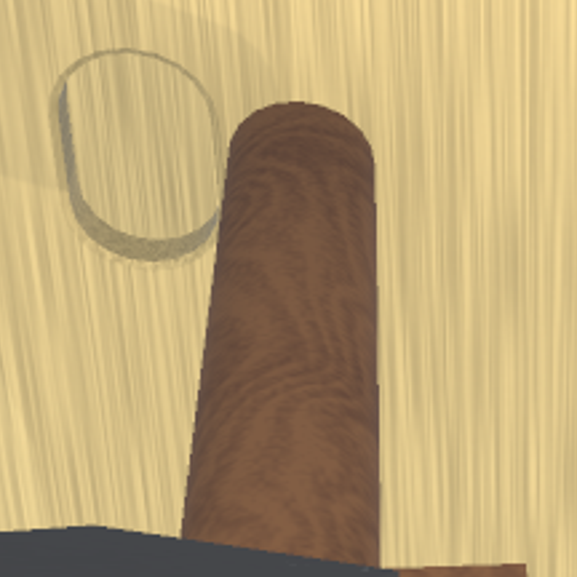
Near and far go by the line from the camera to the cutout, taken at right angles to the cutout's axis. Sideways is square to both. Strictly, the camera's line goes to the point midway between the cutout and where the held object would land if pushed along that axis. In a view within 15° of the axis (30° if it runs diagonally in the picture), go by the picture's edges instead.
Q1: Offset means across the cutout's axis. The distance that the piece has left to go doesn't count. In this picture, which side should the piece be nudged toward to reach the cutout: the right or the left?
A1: It should be nudged toward the left.

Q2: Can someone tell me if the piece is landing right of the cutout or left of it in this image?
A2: It's landing right of it.

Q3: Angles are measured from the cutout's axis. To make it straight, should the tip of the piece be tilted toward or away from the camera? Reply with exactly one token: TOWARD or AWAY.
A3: AWAY
